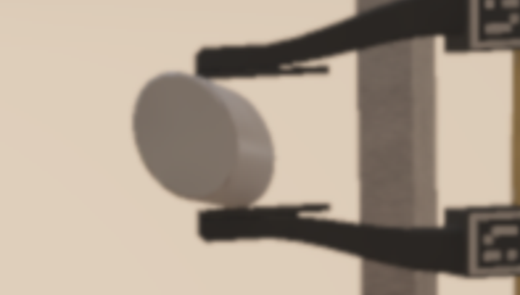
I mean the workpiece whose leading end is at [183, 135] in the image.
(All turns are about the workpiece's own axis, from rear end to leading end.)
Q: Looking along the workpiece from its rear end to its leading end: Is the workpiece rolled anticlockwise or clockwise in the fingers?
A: Clockwise
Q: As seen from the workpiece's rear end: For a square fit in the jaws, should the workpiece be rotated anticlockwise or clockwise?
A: Anticlockwise
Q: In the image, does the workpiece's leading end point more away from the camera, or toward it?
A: Toward
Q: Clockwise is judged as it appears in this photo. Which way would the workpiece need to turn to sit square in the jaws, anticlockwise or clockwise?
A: Clockwise
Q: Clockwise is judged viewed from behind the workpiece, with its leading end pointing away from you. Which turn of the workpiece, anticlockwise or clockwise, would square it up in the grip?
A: Anticlockwise
